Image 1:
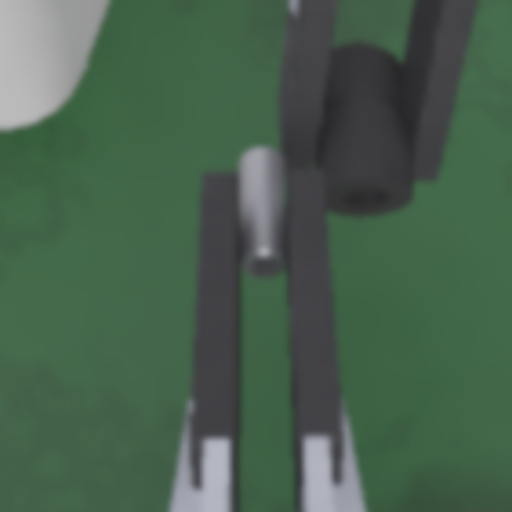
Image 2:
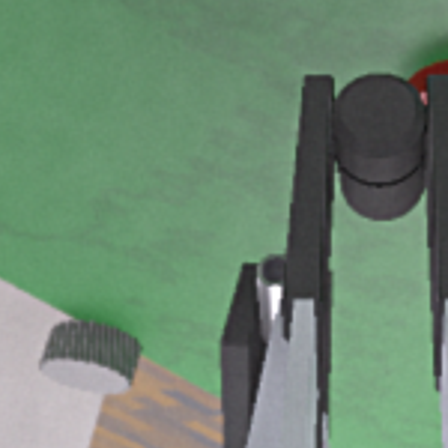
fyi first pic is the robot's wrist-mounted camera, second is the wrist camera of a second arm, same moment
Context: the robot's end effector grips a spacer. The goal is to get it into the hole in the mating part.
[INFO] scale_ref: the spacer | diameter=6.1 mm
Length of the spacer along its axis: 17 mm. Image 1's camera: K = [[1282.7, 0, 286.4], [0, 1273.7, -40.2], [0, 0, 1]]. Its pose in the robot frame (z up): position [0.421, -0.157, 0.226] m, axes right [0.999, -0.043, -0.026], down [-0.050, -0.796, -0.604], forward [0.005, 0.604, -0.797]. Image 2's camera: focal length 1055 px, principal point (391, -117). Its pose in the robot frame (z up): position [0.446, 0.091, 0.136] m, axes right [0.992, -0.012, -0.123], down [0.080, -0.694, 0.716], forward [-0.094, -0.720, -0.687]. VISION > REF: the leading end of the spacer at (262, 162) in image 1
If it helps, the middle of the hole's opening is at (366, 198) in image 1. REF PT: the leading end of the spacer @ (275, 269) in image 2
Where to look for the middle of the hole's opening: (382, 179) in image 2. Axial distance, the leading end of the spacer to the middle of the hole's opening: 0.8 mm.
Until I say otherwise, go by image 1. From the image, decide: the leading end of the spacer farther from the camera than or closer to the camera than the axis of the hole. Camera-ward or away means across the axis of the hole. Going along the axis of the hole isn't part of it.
closer
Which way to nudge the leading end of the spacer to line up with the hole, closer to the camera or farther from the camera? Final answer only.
farther
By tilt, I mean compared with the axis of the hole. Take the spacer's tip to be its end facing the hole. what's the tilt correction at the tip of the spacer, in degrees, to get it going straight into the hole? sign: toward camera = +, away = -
+14.0°
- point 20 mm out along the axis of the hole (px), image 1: (378, 330)
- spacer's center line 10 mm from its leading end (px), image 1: (263, 221)
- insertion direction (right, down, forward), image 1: [-0.05, -0.83, 0.56]
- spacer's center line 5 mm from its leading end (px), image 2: (277, 288)
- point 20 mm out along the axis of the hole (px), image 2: (386, 228)
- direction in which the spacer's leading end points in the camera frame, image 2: [0.02, -0.81, -0.58]
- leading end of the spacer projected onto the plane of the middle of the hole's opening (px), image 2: (275, 267)
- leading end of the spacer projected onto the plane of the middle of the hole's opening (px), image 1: (262, 156)
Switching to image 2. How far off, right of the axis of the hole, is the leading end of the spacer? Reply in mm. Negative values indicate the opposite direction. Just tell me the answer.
-19
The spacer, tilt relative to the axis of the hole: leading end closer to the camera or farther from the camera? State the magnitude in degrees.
13.0° farther
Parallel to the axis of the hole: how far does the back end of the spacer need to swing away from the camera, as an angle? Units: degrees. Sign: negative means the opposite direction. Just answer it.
13.0
